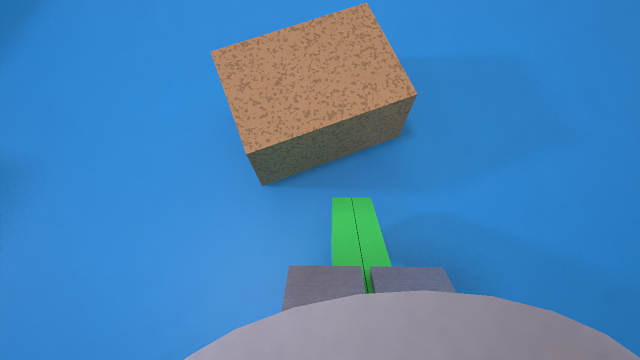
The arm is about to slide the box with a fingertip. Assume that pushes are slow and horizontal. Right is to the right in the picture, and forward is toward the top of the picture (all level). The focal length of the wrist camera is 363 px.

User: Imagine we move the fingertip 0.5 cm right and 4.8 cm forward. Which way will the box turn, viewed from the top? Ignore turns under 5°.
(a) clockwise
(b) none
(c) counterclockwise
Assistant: c

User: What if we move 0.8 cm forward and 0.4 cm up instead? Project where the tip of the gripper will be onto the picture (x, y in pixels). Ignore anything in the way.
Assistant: (350, 195)

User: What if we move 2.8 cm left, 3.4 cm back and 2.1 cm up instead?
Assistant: (260, 319)
